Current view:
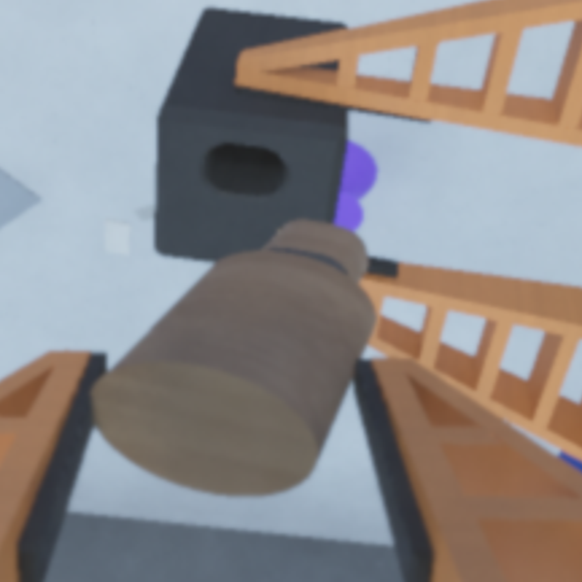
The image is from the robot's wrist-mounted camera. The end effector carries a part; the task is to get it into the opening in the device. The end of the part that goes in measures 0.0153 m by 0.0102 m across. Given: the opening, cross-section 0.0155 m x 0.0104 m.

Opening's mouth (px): (244, 172)
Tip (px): (321, 251)
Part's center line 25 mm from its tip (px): (277, 315)
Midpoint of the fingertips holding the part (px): (231, 370)
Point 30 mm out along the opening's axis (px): (224, 266)
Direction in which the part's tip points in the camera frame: [0.30, -0.32, 0.90]
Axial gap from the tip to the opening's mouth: 25.8 mm
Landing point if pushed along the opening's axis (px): (325, 171)

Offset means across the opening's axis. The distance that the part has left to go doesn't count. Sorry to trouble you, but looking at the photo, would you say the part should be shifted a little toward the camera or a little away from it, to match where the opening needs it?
away

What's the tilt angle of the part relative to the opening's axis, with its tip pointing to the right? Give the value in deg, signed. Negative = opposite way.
13

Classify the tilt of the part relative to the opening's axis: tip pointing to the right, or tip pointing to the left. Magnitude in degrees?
Right, 13°

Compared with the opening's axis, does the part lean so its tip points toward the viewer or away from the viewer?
Away

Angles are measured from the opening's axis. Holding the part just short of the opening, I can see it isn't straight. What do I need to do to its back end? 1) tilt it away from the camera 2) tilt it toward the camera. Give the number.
1

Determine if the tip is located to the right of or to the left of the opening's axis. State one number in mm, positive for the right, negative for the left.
14.7

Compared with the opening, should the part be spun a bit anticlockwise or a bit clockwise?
clockwise

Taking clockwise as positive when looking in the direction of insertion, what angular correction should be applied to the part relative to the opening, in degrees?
4°

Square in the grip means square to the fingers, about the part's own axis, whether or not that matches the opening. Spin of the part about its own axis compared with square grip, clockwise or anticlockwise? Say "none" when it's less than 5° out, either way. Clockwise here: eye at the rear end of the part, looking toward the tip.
none
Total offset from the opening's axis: 14.8 mm
